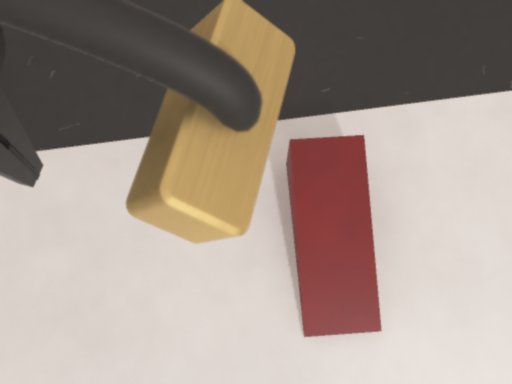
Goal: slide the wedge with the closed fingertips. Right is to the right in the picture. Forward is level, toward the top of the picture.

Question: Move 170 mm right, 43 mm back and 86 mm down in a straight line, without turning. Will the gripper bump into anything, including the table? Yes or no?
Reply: Yes
